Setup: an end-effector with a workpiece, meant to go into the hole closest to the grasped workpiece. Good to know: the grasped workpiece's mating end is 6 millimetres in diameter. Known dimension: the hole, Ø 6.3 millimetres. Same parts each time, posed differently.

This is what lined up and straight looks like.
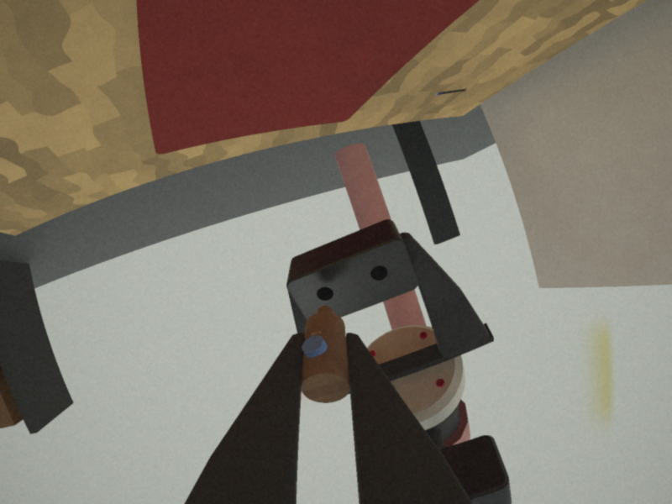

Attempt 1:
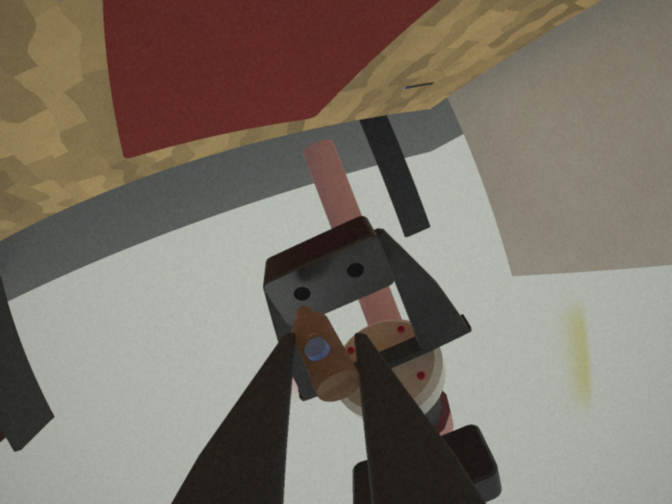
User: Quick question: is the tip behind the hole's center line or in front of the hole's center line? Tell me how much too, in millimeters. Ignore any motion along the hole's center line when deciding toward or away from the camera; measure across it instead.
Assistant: 0.0 mm
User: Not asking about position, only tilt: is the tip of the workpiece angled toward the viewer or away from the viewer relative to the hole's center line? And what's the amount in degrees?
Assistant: Toward, 1.6 deg
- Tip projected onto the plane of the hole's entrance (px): (302, 293)
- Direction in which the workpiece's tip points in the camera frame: [-0.37, -0.45, 0.81]

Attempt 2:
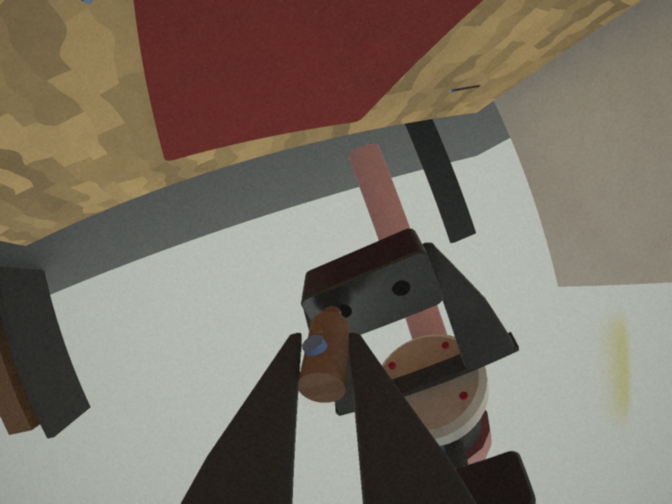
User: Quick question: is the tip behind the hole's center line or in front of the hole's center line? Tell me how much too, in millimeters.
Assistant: Behind, 0.2 mm
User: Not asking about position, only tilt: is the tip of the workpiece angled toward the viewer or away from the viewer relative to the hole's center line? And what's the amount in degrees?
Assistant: Away, 0.1 deg
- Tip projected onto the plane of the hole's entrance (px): (332, 311)
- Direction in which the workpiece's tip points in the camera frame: [0.06, -0.45, 0.89]

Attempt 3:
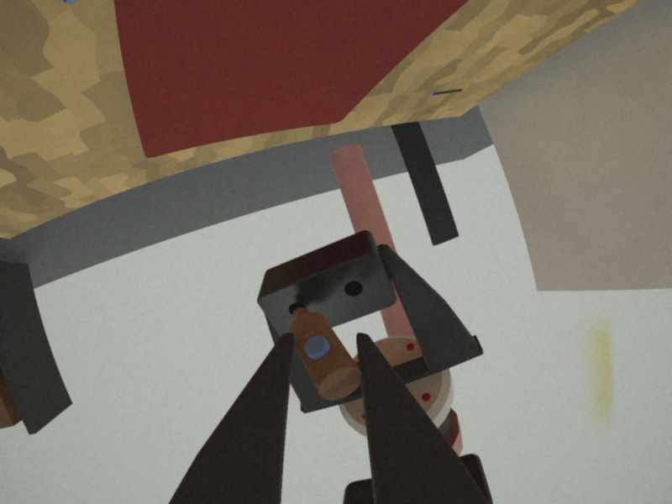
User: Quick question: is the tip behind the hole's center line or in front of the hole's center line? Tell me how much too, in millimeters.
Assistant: In front, 1.4 mm
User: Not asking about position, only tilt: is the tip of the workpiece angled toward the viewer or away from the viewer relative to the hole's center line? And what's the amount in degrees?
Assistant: Away, 3.7 deg
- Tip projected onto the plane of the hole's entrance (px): (301, 307)
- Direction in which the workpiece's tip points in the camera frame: [-0.42, -0.41, 0.81]

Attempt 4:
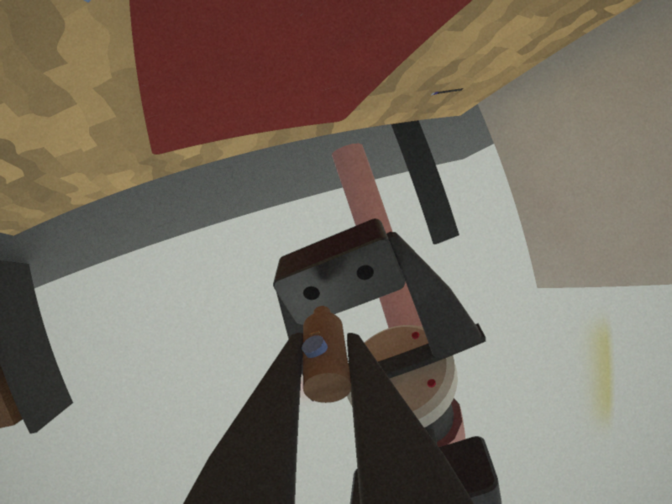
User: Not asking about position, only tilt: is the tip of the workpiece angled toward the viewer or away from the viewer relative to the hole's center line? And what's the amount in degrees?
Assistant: Away, 0.3 deg
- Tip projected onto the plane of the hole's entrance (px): (322, 293)
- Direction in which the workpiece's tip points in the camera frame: [-0.09, -0.45, 0.89]

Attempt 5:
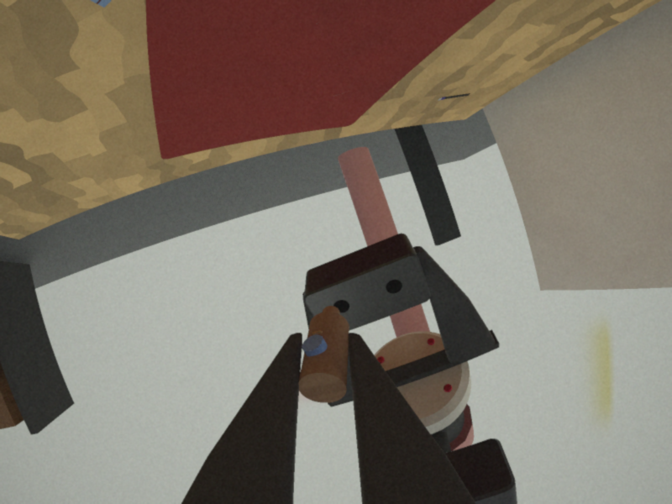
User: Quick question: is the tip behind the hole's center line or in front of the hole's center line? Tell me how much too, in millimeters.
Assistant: In front, 6.4 mm
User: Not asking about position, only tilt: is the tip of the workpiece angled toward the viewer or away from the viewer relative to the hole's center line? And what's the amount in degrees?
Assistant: Away, 0.4 deg
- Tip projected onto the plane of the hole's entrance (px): (330, 293)
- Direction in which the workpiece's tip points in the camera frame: [0.04, -0.44, 0.89]

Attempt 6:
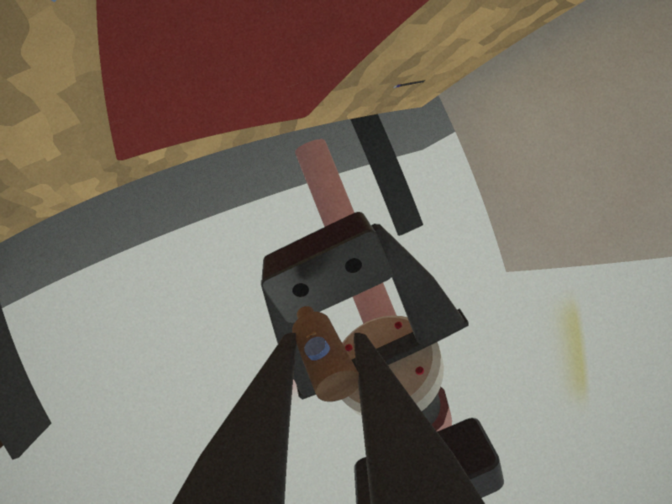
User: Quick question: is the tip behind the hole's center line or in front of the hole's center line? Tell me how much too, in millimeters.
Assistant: Behind, 1.2 mm
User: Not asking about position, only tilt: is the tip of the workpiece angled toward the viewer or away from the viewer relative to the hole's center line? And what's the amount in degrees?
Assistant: Toward, 1.3 deg
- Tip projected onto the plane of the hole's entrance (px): (302, 292)
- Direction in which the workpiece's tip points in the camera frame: [-0.35, -0.45, 0.82]

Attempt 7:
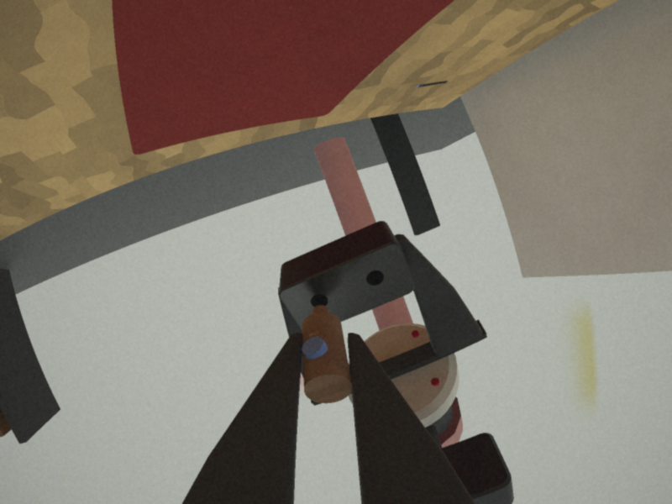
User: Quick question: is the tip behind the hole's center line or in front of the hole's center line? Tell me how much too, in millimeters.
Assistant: Behind, 0.1 mm
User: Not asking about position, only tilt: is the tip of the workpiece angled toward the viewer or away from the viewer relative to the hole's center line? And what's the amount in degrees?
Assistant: 0.0 deg
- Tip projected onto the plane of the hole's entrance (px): (319, 301)
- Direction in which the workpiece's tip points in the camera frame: [-0.11, -0.47, 0.88]
